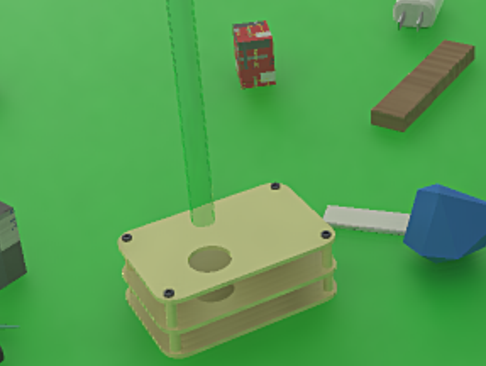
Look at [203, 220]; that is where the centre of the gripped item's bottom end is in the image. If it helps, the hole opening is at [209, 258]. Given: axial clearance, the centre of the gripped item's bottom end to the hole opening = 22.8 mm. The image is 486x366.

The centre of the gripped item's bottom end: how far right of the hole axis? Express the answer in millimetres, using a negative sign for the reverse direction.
-1.1

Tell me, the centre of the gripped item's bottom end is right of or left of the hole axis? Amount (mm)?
Left, 1.1 mm

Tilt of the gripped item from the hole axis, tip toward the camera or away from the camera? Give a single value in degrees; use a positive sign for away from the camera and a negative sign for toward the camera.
0

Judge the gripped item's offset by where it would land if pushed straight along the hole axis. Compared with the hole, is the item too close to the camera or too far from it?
Too close

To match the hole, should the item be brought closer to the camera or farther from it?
Farther
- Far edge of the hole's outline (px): [208, 245]
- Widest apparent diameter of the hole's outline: 44 px
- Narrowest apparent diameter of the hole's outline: 26 px
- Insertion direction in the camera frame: [0.06, 0.86, 0.50]
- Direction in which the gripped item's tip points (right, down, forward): [0.06, 0.86, 0.50]
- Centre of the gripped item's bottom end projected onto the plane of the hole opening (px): [207, 262]
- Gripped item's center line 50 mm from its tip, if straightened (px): [192, 119]
